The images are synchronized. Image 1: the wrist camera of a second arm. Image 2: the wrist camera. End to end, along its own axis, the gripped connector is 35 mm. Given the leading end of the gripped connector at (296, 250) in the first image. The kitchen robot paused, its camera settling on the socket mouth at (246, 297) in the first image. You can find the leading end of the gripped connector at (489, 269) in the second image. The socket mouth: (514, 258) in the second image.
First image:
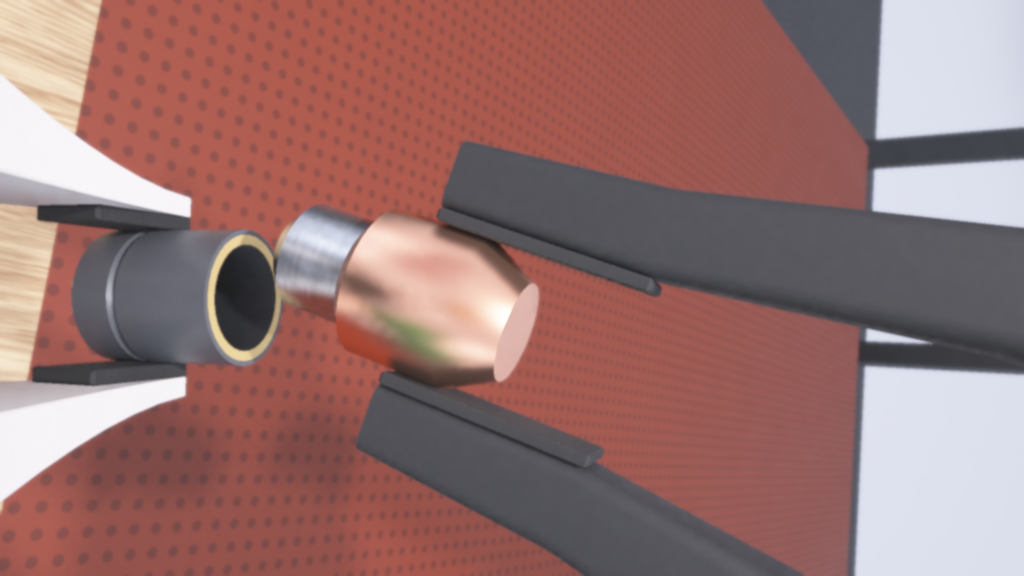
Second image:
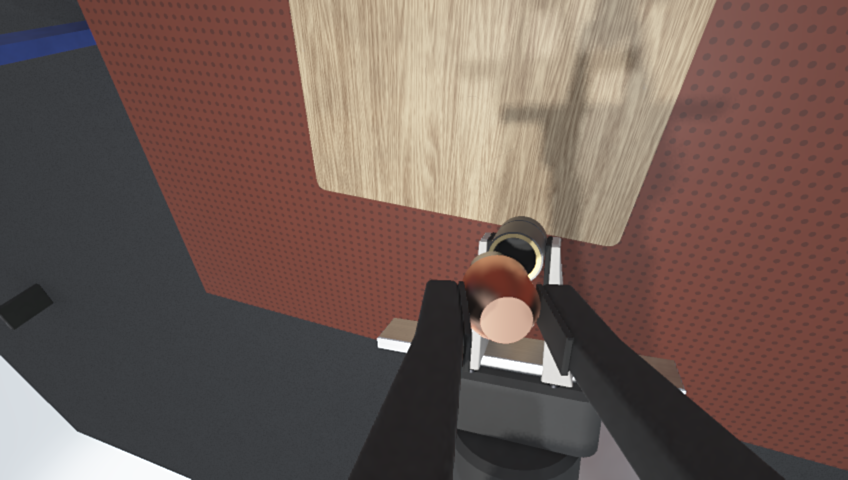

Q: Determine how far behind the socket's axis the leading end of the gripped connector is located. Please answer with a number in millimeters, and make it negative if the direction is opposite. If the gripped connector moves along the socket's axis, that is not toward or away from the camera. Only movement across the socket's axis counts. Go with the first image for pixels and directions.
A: -1.3
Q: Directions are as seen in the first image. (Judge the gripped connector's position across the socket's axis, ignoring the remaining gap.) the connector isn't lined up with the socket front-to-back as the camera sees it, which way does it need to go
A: back, away from the camera
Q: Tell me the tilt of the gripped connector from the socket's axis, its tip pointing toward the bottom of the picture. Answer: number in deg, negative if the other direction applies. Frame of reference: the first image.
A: -18
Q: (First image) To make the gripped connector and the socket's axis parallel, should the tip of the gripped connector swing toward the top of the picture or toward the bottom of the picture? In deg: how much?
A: 18 degrees down
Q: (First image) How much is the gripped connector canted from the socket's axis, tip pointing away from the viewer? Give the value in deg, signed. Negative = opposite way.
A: 1
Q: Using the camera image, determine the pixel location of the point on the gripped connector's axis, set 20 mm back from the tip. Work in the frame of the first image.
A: (416, 295)
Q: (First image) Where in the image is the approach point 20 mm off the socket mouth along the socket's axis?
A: (368, 299)
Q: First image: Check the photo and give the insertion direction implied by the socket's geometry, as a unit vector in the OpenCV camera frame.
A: [-0.96, -0.01, 0.29]
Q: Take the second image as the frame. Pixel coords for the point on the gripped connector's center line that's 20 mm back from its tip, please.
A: (498, 295)
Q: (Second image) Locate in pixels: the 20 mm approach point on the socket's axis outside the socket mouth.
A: (505, 280)
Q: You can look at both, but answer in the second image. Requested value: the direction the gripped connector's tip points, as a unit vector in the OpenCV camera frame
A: [0.03, -0.31, 0.95]
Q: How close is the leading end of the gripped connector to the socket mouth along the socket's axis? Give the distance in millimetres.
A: 9.1 mm
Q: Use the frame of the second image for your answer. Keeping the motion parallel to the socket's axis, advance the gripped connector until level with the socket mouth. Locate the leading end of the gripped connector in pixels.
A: (494, 260)
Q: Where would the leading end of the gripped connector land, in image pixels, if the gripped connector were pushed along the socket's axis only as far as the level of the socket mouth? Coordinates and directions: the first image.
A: (241, 250)
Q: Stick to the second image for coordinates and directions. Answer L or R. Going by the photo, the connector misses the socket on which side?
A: L
